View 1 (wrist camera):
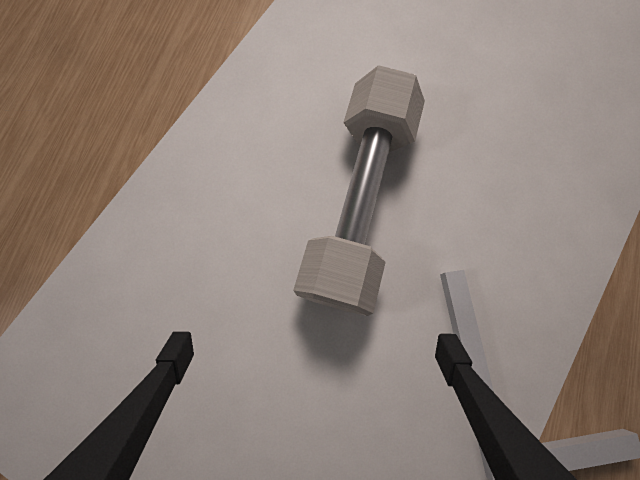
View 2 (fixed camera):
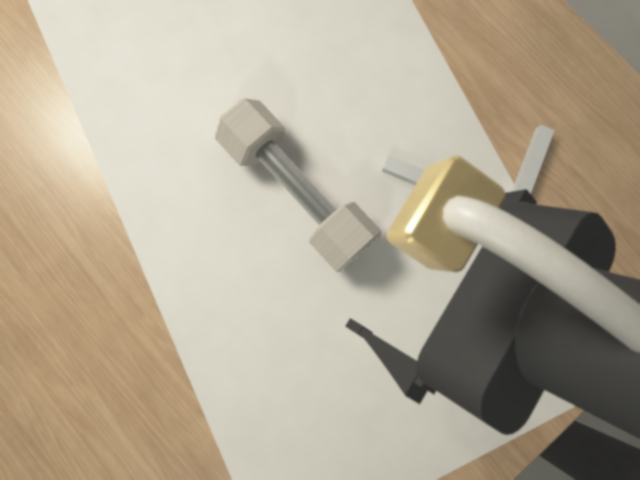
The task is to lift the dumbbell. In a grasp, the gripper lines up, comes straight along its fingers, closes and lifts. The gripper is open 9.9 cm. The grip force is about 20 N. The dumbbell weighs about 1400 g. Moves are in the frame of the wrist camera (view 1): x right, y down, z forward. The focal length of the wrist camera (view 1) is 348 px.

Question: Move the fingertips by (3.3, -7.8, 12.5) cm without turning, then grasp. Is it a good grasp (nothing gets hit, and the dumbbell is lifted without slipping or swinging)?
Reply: No.
